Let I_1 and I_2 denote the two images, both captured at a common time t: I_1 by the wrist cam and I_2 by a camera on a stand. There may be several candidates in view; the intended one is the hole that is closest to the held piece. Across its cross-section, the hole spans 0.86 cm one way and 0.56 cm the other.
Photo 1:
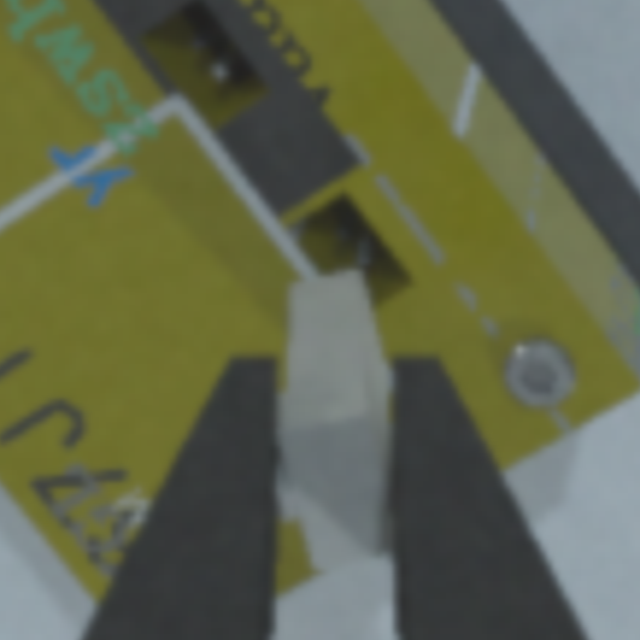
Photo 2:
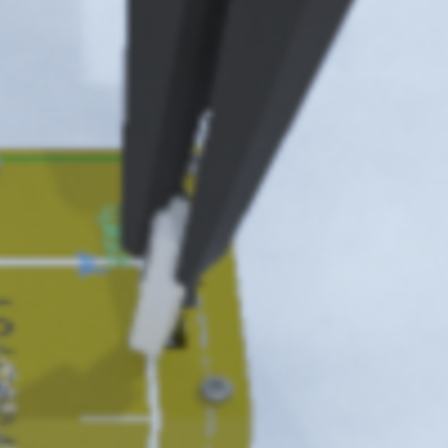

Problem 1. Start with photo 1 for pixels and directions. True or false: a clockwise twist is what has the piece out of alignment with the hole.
True
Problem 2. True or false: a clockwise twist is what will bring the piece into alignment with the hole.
False
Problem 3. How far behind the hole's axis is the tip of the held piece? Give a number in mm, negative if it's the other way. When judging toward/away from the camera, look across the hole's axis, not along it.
5
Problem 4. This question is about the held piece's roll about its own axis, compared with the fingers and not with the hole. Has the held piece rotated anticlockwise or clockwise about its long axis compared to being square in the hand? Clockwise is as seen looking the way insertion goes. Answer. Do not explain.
anticlockwise
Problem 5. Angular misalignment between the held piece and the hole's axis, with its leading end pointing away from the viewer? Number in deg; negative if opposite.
4
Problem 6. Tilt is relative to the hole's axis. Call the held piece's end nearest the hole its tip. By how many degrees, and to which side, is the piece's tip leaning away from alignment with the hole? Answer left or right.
7 degrees, left
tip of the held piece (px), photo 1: (339, 325)
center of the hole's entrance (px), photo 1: (349, 256)
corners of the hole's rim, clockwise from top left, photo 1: (283, 229), (345, 189), (416, 283), (353, 321)
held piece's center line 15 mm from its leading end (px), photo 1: (339, 417)
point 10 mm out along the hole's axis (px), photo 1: (329, 315)
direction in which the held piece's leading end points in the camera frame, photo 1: [0.00, -0.27, 0.96]
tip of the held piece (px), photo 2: (151, 336)
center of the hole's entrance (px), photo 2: (169, 330)
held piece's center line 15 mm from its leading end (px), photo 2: (168, 270)
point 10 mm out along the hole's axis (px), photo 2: (172, 283)
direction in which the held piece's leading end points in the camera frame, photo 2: [-0.17, 0.73, 0.66]
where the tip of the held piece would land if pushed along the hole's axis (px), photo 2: (150, 345)
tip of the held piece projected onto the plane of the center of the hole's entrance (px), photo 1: (342, 314)
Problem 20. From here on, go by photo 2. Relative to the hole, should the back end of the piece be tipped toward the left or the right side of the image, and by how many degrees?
Toward the left side, 8 degrees
